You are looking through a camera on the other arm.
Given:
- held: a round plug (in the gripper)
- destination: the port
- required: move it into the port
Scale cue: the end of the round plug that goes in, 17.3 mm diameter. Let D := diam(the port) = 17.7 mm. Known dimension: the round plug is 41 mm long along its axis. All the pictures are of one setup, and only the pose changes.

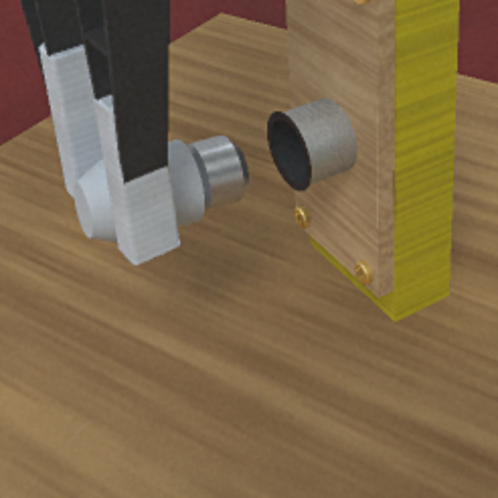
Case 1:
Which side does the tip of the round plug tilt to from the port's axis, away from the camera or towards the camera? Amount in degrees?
towards, 1.3 deg
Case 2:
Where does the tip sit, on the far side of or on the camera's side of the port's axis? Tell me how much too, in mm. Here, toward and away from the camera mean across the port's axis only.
camera's side, 4.7 mm

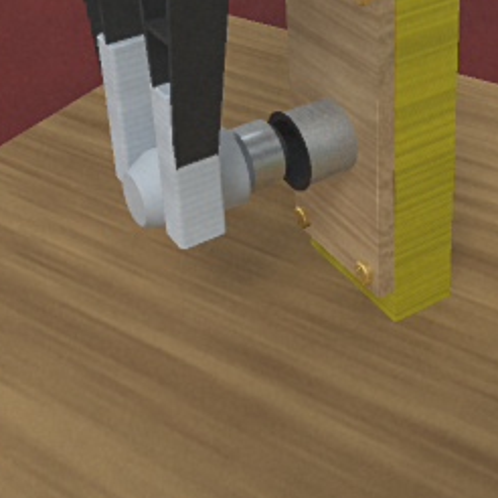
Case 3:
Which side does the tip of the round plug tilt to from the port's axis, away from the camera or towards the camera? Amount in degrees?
away, 0.1 deg
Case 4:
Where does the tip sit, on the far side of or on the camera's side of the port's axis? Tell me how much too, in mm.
camera's side, 1.2 mm

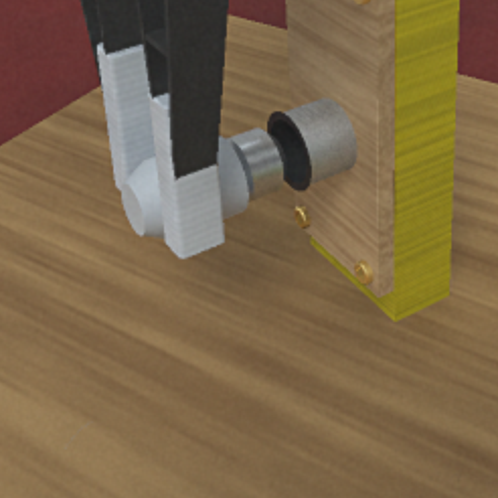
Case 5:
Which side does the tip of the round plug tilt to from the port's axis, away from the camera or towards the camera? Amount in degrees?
0.0 deg
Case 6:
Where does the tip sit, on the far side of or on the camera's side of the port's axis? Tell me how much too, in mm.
0.0 mm

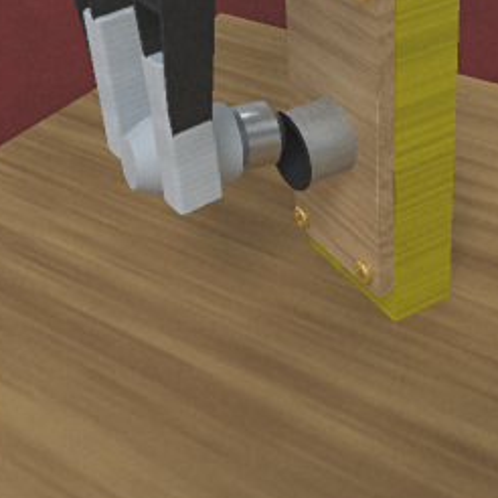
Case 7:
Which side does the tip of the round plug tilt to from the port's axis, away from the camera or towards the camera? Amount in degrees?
towards, 2.2 deg
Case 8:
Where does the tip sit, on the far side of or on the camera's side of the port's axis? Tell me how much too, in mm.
far side, 1.2 mm

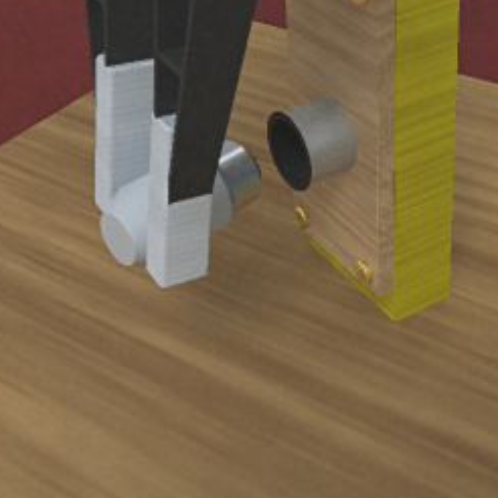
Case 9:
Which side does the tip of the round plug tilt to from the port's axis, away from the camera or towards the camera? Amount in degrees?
away, 9.9 deg
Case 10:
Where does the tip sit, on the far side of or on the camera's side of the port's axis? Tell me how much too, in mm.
far side, 0.1 mm

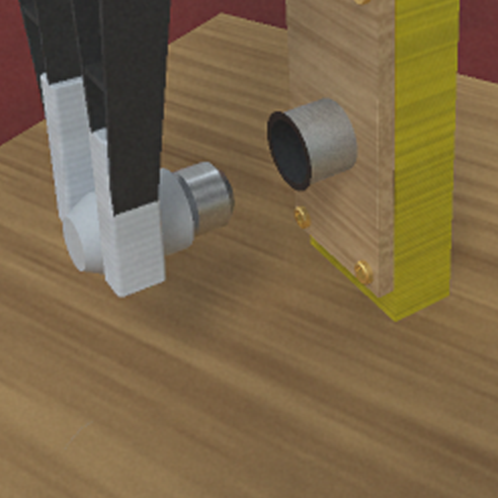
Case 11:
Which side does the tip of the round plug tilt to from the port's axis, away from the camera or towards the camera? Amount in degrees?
away, 2.0 deg
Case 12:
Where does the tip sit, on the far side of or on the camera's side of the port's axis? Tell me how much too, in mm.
far side, 2.6 mm

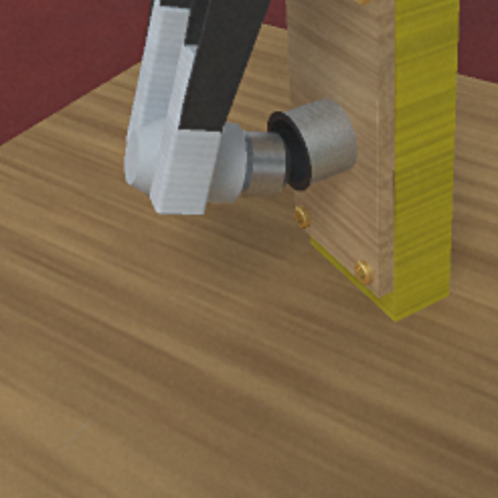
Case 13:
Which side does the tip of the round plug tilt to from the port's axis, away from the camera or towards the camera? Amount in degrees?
towards, 0.2 deg
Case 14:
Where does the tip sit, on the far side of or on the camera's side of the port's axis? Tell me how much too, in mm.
far side, 2.0 mm

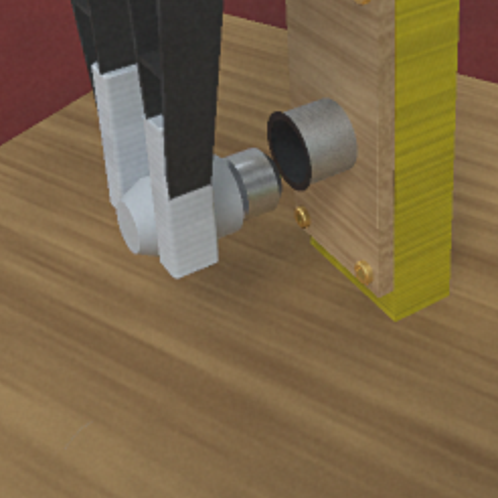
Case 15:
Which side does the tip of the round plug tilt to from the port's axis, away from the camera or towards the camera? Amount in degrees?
away, 0.7 deg
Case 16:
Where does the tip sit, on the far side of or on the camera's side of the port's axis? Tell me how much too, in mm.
far side, 2.9 mm
